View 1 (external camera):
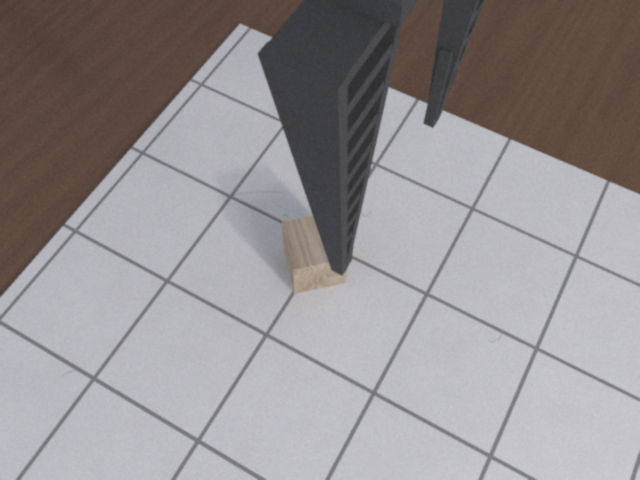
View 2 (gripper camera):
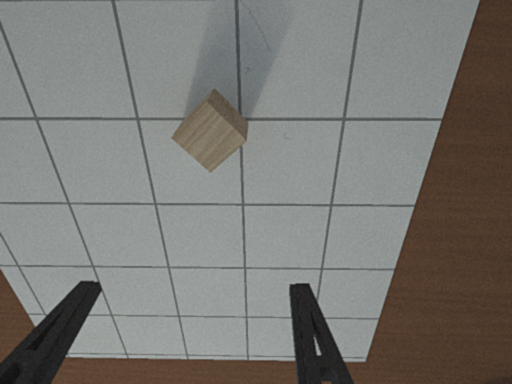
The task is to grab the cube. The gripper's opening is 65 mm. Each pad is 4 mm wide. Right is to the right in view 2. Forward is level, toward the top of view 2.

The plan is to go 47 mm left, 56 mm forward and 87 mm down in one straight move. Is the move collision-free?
No
